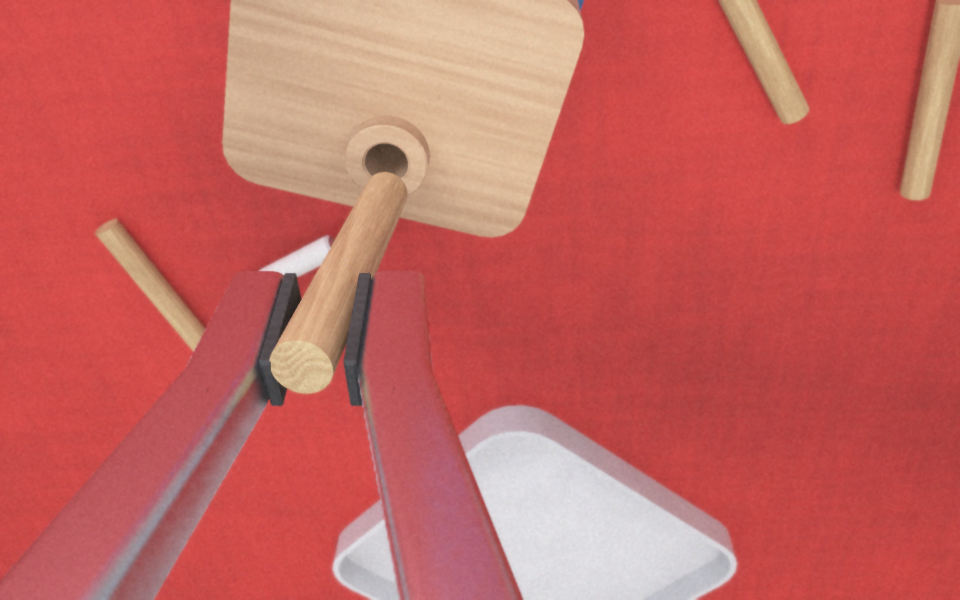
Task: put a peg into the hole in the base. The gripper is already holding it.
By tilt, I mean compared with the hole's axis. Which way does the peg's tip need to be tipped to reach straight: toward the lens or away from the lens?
Toward the lens, by 6°.
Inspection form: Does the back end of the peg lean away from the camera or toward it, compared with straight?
The back end leans 6° toward the camera.
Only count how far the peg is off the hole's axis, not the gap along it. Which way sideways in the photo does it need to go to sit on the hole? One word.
left
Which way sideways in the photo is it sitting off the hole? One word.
right
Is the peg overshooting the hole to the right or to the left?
right
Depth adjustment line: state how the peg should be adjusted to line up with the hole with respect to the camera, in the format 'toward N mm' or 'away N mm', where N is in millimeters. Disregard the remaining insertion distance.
away 0.7 mm
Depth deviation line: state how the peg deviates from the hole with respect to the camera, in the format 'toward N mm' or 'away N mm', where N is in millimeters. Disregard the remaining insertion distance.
toward 0.7 mm
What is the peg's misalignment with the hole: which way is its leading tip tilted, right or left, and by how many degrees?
Right, 5 degrees
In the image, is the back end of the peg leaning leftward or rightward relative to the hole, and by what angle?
Leftward, 5°
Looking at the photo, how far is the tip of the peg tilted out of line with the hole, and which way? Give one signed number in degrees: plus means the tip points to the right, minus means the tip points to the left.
5°
